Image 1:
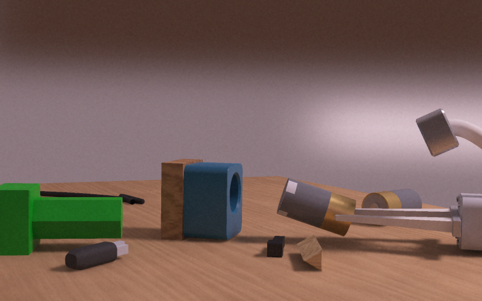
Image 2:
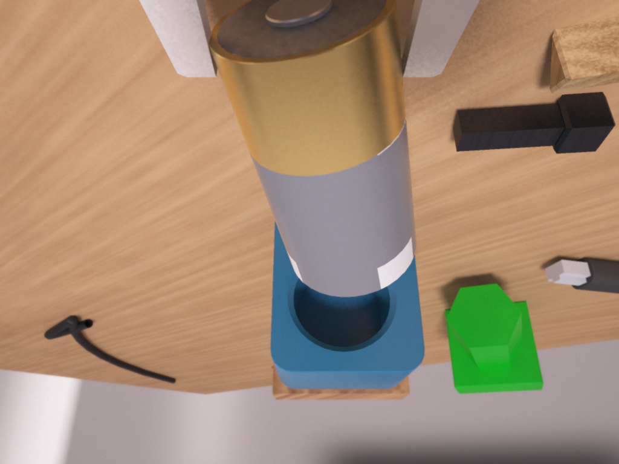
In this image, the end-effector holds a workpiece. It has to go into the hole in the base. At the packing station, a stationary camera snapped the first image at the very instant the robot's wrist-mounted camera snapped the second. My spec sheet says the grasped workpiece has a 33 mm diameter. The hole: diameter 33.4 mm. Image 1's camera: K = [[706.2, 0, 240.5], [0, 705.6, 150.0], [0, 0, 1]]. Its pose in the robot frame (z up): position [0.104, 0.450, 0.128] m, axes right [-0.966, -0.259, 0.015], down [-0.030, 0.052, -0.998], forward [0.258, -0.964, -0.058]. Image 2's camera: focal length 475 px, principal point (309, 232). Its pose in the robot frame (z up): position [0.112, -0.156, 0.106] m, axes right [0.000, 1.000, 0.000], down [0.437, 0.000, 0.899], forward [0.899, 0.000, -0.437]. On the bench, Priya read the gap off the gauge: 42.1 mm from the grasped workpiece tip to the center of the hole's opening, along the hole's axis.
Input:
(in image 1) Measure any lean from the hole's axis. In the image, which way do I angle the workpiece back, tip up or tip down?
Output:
Tip down
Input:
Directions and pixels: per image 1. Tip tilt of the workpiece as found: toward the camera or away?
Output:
As found, the tip is tilted 15° toward the camera.
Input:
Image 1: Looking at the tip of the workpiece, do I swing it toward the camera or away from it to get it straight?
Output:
Away
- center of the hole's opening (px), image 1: (235, 193)
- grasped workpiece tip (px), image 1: (282, 195)
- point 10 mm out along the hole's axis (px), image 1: (246, 193)
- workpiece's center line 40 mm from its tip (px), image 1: (326, 210)
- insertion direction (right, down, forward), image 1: [-0.97, -0.03, 0.26]
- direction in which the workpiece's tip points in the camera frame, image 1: [-0.95, -0.32, 0.02]
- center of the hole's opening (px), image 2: (342, 296)
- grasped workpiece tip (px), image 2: (352, 246)
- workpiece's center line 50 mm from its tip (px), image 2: (312, 71)
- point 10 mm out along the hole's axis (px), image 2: (343, 286)
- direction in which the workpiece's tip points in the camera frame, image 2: [0.21, 0.68, 0.70]
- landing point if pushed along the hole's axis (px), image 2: (342, 296)
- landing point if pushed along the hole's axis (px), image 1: (235, 193)
